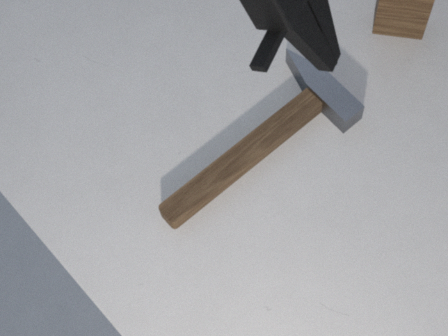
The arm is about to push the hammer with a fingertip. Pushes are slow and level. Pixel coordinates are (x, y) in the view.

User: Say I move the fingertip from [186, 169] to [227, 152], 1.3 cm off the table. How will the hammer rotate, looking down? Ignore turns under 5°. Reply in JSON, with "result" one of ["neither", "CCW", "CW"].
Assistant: {"result": "neither"}
